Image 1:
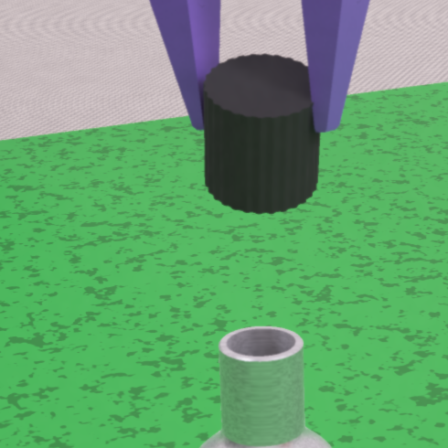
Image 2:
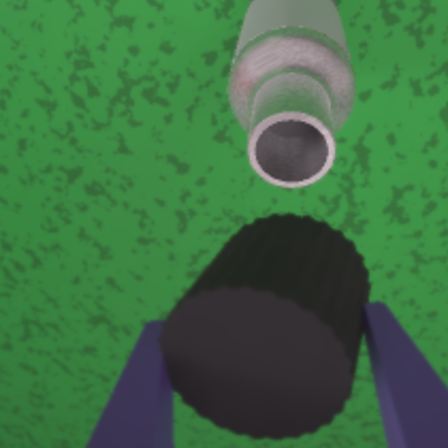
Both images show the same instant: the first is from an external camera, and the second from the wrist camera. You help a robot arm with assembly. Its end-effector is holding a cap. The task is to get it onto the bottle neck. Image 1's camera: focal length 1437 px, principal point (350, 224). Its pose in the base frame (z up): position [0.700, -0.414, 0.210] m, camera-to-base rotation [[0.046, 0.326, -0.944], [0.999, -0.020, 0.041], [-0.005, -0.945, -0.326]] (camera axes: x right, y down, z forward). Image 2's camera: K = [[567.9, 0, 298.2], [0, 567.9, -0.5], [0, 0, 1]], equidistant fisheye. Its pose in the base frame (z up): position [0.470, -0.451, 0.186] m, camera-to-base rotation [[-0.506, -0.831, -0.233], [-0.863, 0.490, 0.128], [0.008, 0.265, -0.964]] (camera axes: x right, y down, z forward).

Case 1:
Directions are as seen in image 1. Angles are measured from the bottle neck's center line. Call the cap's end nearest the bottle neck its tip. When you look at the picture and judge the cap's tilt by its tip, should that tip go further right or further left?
The tip should go further right.

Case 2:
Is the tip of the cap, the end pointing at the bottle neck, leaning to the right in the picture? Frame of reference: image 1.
No

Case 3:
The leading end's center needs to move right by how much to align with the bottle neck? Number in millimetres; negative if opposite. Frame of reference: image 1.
-1.0

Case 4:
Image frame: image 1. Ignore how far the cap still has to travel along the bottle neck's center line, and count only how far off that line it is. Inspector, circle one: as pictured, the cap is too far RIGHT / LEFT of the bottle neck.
Right

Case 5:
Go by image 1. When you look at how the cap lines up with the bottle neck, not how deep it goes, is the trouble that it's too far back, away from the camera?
Yes

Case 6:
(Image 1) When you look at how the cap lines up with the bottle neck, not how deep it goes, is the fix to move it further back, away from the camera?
No

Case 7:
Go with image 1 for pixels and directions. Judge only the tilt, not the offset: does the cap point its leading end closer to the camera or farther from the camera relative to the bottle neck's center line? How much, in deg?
Farther, 19°

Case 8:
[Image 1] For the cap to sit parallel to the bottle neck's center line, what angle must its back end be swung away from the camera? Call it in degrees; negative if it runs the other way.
19
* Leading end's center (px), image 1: (261, 179)
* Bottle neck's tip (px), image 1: (260, 342)
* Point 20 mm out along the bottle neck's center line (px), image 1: (258, 253)
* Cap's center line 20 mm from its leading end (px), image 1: (262, 97)
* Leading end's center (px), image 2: (292, 282)
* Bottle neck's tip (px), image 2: (291, 152)
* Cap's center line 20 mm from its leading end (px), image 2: (258, 356)
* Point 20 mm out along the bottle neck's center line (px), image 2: (291, 211)
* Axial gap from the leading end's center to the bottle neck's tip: 35.3 mm
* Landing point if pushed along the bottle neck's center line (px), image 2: (293, 162)
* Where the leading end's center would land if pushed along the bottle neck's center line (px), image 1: (265, 337)

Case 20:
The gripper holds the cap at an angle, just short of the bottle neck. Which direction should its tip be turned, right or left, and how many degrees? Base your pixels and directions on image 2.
Left, 12 degrees

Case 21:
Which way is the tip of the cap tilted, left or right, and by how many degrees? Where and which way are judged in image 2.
Right, 12 degrees
